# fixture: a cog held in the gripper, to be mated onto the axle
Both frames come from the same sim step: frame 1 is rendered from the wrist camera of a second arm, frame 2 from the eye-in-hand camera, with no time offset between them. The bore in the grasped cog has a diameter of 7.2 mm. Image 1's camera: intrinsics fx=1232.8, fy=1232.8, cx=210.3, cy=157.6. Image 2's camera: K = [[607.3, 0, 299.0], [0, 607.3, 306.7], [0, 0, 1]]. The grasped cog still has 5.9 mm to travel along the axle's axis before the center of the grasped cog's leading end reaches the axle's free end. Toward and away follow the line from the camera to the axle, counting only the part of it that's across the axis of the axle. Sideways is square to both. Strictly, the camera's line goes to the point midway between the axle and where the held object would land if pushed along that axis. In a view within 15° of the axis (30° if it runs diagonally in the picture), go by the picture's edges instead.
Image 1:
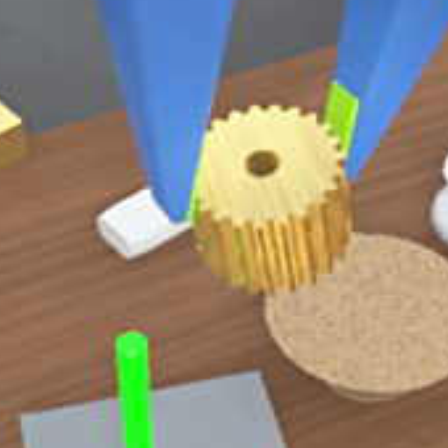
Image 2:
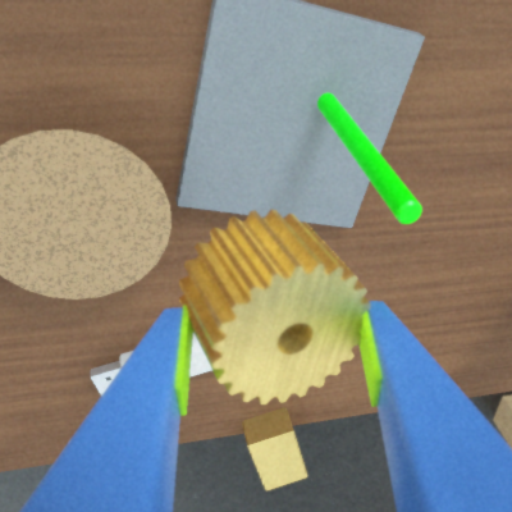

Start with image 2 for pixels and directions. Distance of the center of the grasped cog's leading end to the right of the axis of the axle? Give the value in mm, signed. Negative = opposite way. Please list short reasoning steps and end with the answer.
Leading end at (253, 278), axle at (410, 214)
Gap along the axis ≈ 5.9 mm
Pushed straight on, it lands at (248, 262)
Its miss has a component of 165.8 px to the left
Scale that way ≈ 4.64 px/mm
Offset = 165.8 / 4.64 = 35.7 mm
=> -35.7

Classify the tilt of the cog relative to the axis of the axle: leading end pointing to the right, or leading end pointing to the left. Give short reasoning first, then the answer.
Leading end at (253, 278)
20 mm back along its center line: (293, 336)
If it were straight, that would be at (274, 343)
The difference has a component of 19.3 px to the right
At about 5.41 px/mm, that's 19.3 / 5.41 = 3.6 mm
Its rear end leans asin(3.6 / 20) = 10° that way, so its leading end points to the left
=> left
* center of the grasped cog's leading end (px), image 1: (274, 232)
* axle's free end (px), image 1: (131, 342)
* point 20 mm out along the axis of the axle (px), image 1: (125, 267)
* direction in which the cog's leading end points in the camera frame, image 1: [0.15, 0.68, 0.72]
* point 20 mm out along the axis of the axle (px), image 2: (449, 266)
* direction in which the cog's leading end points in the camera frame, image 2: [-0.42, -0.56, 0.71]
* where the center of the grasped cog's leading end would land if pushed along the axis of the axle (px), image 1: (273, 253)
